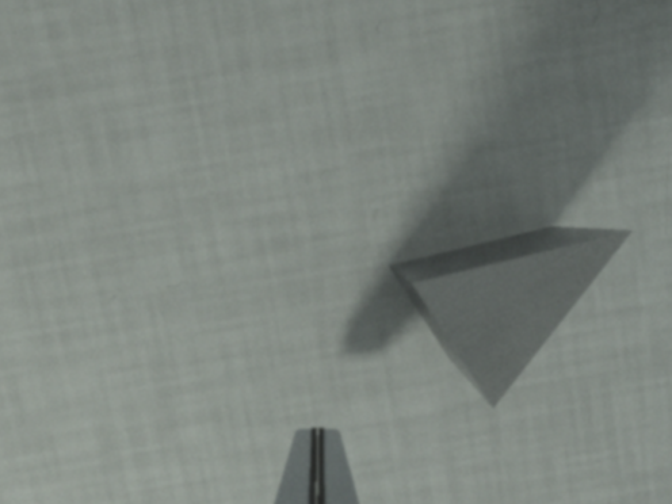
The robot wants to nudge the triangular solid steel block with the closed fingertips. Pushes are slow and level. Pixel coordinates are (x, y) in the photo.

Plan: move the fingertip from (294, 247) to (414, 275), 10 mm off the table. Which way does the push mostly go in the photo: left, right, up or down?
right

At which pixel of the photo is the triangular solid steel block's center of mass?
(484, 294)

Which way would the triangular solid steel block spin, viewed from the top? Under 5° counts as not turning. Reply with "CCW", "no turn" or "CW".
no turn
